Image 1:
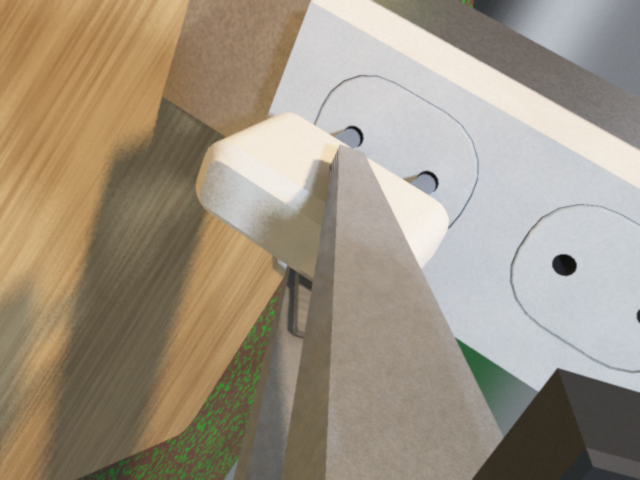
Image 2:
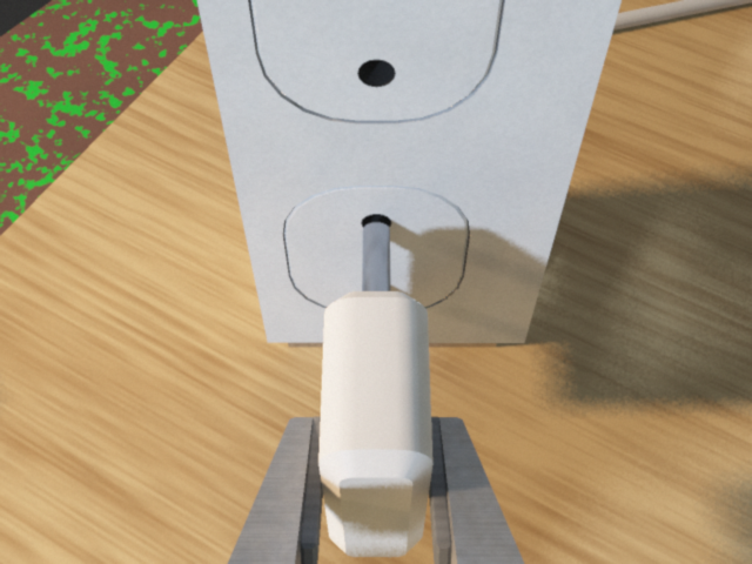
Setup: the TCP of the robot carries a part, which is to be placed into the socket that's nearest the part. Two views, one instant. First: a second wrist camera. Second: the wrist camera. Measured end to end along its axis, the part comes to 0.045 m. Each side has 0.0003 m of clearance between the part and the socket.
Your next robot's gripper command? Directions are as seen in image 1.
It's lined up and straight, so guide it straight in.

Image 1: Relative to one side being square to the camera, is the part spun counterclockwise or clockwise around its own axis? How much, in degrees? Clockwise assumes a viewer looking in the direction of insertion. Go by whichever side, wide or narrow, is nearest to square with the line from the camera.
counterclockwise, 26 degrees

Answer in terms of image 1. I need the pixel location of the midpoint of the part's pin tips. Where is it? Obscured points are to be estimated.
(388, 160)

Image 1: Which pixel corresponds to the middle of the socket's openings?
(389, 159)

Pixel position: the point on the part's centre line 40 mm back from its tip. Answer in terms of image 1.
(300, 223)

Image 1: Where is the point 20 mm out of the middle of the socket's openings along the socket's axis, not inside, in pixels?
(351, 187)

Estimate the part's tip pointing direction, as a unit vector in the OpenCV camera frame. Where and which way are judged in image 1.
[0.45, -0.35, 0.82]

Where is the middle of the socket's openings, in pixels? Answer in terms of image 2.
(376, 256)

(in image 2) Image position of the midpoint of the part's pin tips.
(376, 261)

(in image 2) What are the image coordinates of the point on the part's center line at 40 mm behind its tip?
(375, 491)

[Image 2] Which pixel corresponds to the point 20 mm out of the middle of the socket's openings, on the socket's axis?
(376, 361)

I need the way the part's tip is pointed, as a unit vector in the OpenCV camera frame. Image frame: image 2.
[0.00, -0.84, 0.54]

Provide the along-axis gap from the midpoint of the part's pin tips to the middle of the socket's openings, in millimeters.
1 mm

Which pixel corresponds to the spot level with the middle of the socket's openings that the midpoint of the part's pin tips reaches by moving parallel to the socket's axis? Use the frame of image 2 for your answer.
(376, 256)

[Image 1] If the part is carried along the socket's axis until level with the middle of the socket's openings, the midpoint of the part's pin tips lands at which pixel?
(390, 159)
